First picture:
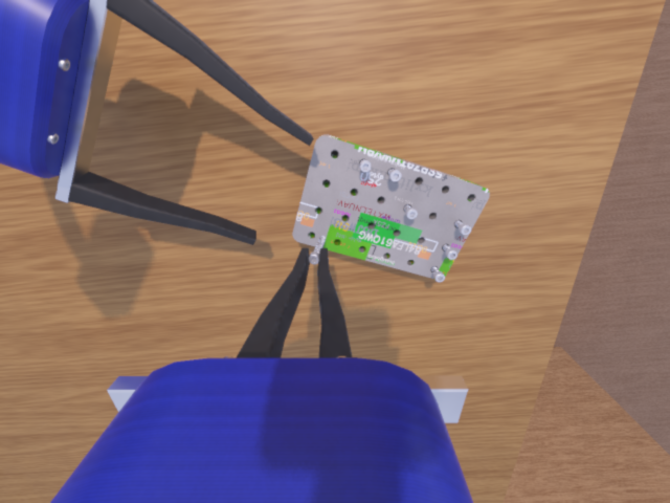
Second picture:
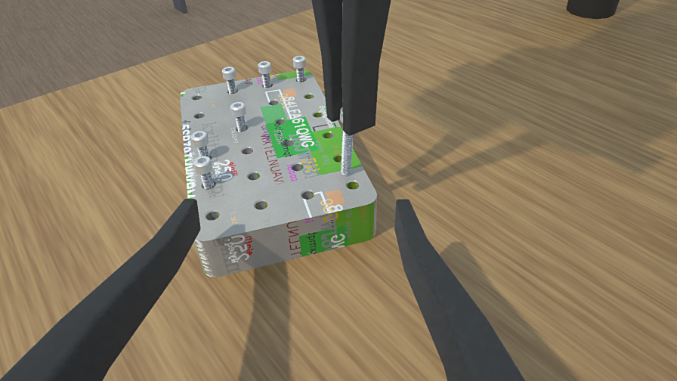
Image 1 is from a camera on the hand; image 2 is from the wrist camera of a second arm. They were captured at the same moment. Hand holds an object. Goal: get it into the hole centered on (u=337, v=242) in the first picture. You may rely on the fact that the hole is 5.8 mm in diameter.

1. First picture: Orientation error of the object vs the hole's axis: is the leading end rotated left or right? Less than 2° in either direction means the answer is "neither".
right
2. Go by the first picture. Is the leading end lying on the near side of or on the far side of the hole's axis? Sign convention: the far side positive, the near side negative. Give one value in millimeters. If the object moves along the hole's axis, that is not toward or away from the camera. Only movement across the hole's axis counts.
-3.5
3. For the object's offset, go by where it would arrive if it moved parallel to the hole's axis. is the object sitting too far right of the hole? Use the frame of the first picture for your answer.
no
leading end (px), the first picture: (322, 238)
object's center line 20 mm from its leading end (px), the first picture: (318, 249)
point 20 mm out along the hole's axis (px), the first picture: (337, 253)
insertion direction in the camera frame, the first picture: [0.00, -0.42, 0.91]
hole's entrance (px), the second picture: (339, 158)
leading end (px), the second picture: (345, 172)
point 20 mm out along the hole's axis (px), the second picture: (338, 124)
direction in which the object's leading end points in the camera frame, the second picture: [-0.03, 0.69, 0.72]
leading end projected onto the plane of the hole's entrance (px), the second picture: (345, 173)
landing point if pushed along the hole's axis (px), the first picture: (322, 237)
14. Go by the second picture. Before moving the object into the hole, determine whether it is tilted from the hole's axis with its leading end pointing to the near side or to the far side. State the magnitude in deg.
5° to the far side
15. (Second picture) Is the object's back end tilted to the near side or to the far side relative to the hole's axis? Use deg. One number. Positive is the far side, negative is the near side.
-5
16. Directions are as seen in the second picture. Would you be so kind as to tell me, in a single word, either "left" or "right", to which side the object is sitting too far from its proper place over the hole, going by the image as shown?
right
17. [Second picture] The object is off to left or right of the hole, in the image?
Right
